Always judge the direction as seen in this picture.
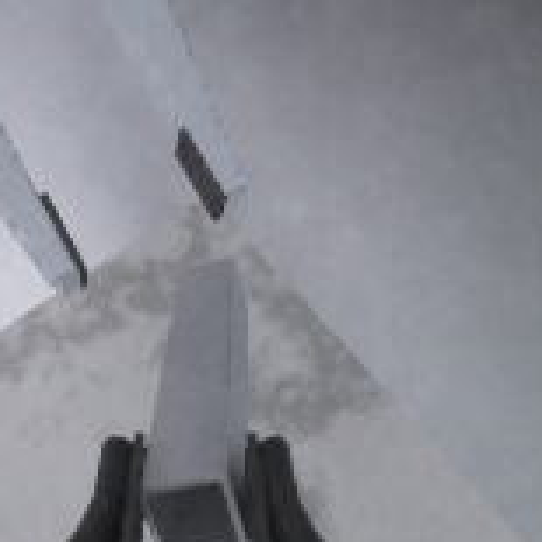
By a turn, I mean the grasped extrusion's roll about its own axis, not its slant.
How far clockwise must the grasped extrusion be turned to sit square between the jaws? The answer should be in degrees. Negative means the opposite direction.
+15
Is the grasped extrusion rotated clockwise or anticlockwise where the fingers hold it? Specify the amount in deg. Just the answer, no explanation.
15° anticlockwise
